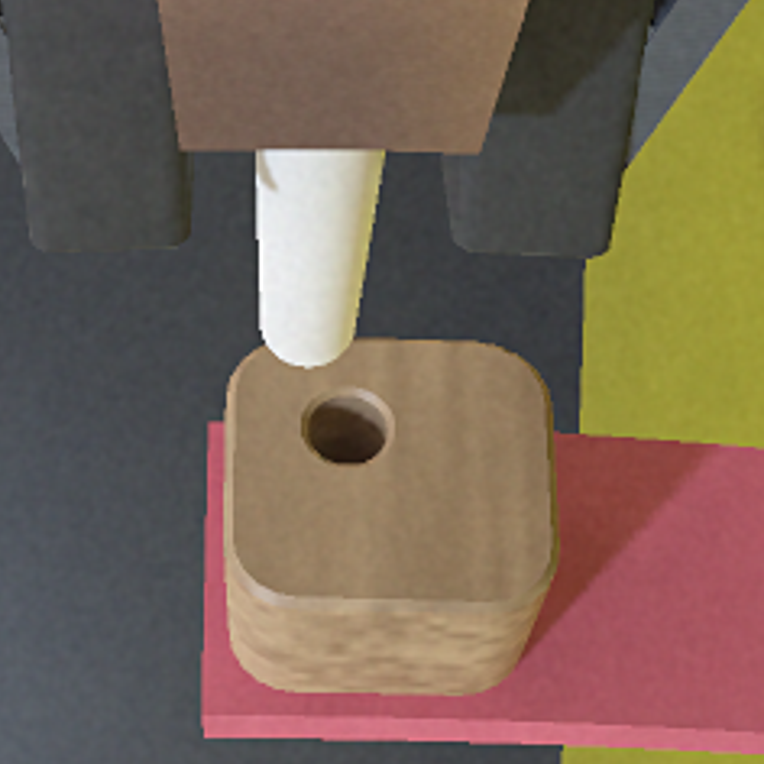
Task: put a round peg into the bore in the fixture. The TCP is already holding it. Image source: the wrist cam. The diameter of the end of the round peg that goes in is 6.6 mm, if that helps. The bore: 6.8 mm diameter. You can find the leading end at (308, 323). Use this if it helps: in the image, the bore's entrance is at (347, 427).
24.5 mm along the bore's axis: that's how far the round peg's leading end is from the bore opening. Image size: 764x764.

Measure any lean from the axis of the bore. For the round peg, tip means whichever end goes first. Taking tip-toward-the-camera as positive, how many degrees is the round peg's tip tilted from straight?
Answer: -15 degrees

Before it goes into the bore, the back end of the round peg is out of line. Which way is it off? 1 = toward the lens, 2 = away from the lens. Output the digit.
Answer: 1

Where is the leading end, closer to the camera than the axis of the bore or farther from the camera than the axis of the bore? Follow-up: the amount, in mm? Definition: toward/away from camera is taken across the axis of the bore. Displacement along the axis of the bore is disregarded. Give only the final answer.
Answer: Closer, 5 mm

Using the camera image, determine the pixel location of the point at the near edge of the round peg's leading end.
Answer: (304, 366)

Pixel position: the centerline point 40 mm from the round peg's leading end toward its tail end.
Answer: (324, 89)

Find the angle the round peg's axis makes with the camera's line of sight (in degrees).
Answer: 17 degrees

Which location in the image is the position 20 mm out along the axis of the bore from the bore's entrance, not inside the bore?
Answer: (359, 302)

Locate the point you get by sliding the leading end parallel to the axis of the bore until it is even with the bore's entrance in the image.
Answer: (301, 475)
